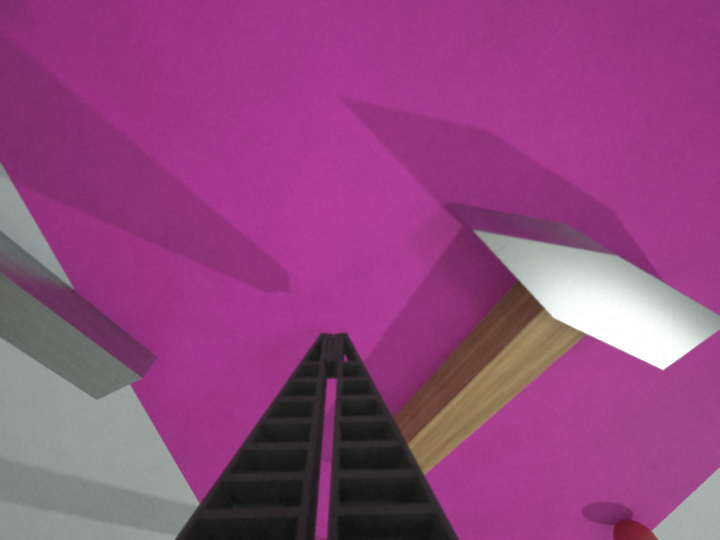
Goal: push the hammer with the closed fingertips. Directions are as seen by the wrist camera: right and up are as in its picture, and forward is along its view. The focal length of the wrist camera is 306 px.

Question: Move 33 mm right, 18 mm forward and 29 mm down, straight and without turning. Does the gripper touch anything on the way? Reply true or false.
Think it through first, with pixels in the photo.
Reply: Path of the gripper's tip: (334, 342) to (401, 390)
Height above the table: 18 mm to 18 mm
Nothing is in the way.
Answer: false

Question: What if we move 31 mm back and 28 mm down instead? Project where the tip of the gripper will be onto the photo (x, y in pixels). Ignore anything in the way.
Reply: (327, 443)

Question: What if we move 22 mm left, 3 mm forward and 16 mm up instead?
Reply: (287, 306)

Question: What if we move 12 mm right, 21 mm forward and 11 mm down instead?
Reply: (360, 353)

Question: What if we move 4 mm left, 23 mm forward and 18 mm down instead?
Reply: (331, 365)
